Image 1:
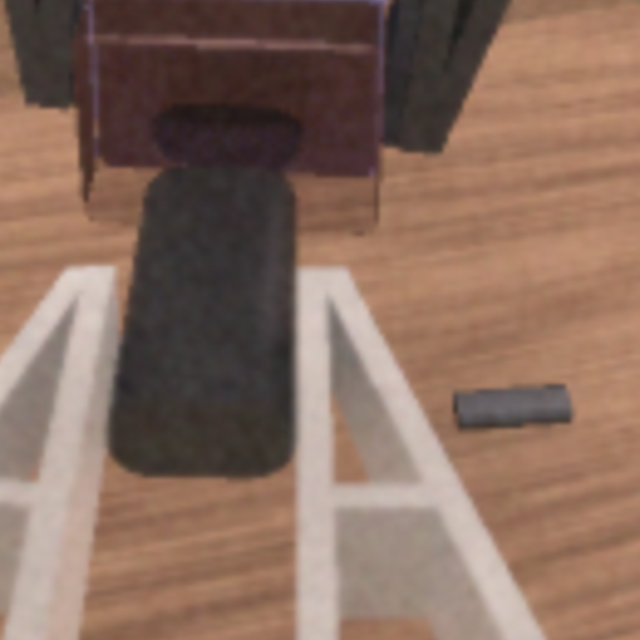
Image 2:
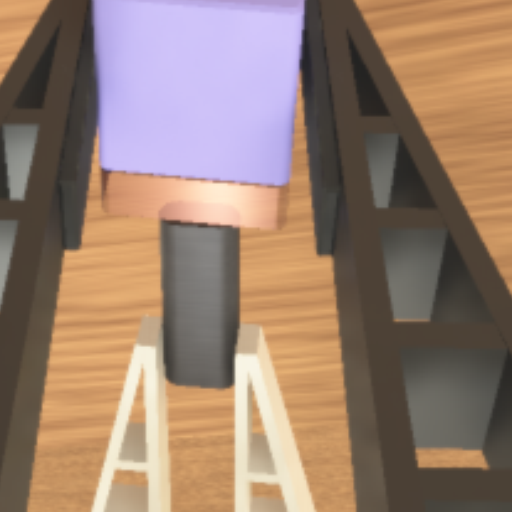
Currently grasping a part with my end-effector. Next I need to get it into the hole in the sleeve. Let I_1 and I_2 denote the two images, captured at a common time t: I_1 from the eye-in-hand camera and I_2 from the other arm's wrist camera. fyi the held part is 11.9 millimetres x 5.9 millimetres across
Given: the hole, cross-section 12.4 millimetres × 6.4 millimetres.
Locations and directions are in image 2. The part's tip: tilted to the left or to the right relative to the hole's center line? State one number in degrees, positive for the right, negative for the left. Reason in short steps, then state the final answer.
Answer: Tip at (199, 214)
30 mm back along its center line: (201, 371)
If it were straight, that would be at (196, 348)
The difference has a component of 5.8 px to the right
At about 6.34 px/mm, that's 5.8 / 6.34 = 0.9 mm
Its rear end leans asin(0.9 / 30) = 2° that way, so its tip points to the left
Final answer: -2
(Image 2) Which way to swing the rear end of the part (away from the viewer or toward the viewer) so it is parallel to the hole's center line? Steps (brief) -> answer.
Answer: Tip at (199, 214)
30 mm back along its center line: (201, 371)
If it were straight, that would be at (196, 348)
The difference has a component of 24.2 px toward the viewer
At about 5.25 px/mm, that's 24.2 / 5.25 = 4.6 mm
Its rear end leans asin(4.6 / 30) = 9° that way, so its tip points away from the viewer
Final answer: Away
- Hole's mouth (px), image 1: (228, 141)
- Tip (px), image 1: (220, 201)
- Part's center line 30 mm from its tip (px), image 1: (201, 436)
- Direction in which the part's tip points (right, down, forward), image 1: [0.00, -0.43, 0.90]
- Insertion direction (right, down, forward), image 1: [0.05, -0.56, 0.83]
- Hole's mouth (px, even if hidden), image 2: (200, 174)
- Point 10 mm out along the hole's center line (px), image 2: (199, 225)
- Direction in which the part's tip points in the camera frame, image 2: [0.00, -0.90, -0.44]
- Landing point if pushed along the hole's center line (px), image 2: (200, 174)
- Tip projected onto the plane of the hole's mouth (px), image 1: (228, 142)
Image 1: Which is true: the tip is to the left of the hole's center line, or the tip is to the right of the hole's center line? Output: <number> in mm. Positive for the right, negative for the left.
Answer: 0.0
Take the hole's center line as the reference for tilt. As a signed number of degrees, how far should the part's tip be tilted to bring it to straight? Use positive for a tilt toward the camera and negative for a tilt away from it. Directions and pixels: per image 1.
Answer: +9°
